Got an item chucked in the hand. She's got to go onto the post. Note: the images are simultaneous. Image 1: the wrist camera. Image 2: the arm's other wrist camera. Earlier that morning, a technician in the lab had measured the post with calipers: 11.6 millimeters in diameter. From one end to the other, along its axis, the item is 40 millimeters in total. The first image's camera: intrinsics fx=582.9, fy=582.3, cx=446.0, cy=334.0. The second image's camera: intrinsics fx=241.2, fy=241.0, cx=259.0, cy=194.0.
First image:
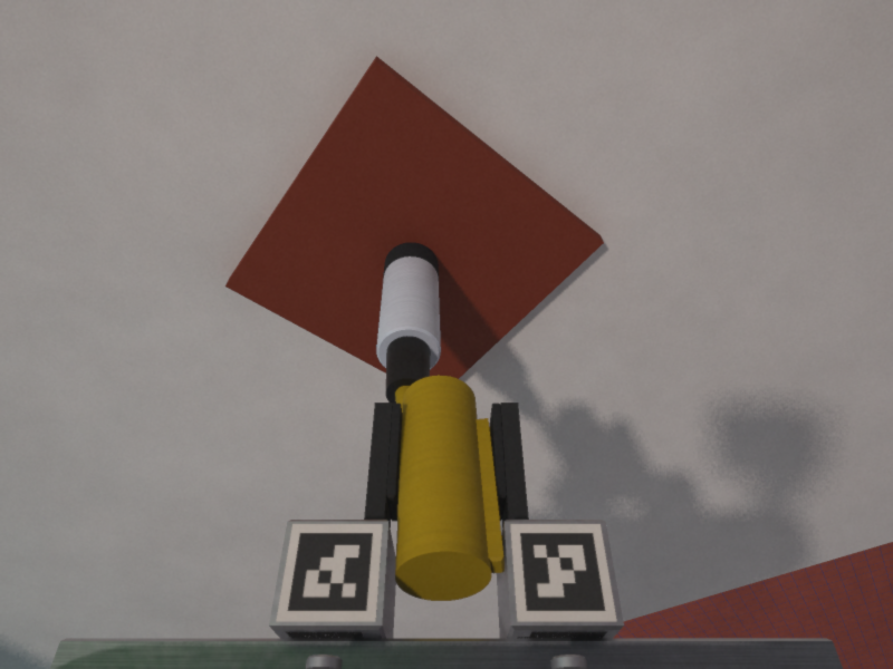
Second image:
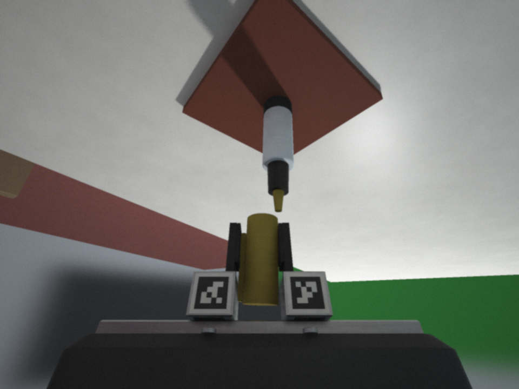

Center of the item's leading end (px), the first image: (439, 401)
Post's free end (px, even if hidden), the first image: (406, 425)
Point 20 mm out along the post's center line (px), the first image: (403, 499)
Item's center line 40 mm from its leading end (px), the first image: (443, 575)
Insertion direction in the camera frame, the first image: [-0.03, -0.62, 0.79]
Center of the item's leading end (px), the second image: (262, 218)
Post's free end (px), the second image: (278, 211)
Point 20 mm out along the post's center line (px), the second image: (278, 252)
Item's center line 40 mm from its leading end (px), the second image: (260, 303)
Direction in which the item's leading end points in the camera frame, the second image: [0.03, -0.89, 0.46]
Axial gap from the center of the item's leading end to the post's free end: 1.0 mm
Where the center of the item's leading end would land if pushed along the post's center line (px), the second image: (262, 217)
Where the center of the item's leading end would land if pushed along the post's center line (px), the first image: (439, 397)
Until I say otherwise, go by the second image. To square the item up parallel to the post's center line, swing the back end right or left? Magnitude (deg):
0°
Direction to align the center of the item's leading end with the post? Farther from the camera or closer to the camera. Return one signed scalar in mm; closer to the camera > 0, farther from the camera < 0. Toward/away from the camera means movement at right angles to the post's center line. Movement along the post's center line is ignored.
+8.4
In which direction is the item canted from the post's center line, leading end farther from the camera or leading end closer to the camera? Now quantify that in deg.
Farther, 1°
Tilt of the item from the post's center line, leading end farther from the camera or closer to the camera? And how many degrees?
Farther, 1°
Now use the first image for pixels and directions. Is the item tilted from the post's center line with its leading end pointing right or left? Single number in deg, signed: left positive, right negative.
0
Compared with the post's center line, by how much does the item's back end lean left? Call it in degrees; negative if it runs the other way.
0
